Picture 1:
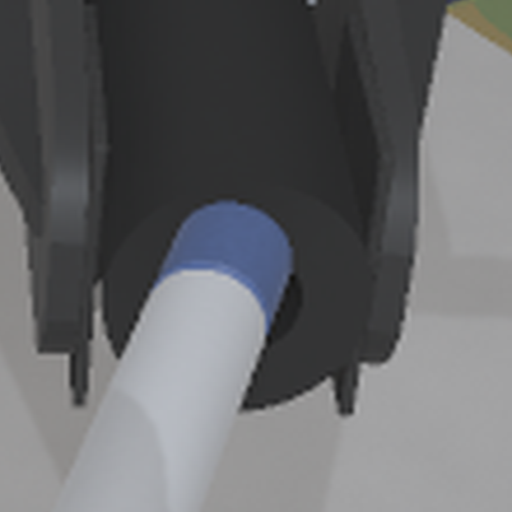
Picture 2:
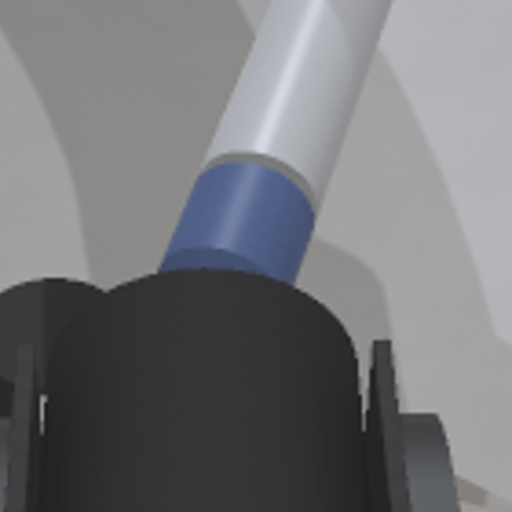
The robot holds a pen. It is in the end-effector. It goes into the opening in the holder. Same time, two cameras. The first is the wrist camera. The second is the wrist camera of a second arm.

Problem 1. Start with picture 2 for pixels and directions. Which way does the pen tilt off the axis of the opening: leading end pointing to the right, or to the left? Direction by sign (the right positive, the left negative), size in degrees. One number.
-17
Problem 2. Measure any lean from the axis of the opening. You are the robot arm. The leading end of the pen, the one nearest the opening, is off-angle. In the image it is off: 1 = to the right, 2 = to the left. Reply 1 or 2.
2
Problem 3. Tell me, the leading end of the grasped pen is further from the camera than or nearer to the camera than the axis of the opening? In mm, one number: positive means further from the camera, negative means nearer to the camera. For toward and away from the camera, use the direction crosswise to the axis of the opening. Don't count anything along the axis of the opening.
-4.7
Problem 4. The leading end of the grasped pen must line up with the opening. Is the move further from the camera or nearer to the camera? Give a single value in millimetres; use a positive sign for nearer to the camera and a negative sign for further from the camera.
-4.7
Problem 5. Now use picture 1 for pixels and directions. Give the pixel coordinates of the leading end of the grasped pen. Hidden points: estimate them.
(236, 247)
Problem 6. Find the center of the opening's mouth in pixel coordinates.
(237, 301)
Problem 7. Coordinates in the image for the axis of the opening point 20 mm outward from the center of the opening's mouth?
(265, 484)
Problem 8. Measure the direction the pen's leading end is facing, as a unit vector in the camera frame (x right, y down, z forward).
[0.28, -0.61, 0.75]
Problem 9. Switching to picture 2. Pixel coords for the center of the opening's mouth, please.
(202, 377)
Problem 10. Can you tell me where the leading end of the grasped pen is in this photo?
(214, 308)
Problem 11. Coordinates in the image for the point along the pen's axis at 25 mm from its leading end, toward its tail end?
(317, 42)
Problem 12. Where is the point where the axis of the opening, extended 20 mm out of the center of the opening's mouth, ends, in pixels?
(197, 145)
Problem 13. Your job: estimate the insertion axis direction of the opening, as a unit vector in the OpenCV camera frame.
[0.04, 0.64, -0.77]
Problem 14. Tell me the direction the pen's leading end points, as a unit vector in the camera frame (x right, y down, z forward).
[-0.25, 0.62, -0.75]
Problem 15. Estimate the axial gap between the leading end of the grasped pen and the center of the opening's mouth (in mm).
1.0 mm
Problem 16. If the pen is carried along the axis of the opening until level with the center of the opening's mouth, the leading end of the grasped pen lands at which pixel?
(215, 321)
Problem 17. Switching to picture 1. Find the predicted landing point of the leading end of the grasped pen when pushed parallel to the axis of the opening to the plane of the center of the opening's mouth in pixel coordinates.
(234, 239)
